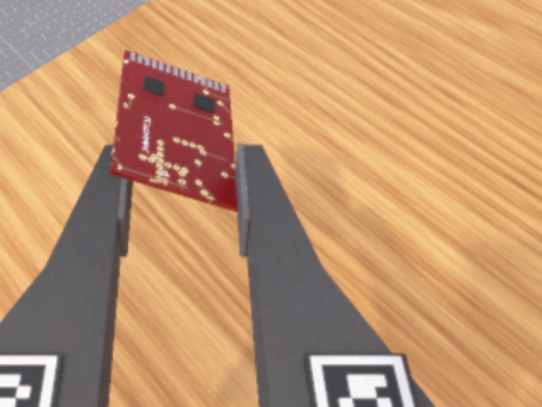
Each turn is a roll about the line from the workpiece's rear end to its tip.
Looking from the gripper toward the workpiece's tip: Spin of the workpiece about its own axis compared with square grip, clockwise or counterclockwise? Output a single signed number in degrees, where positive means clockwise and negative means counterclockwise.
+23
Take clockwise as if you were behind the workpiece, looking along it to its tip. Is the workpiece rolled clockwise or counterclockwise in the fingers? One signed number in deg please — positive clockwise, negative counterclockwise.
+23
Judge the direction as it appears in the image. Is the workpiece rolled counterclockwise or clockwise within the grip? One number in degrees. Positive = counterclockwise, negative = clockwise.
-23
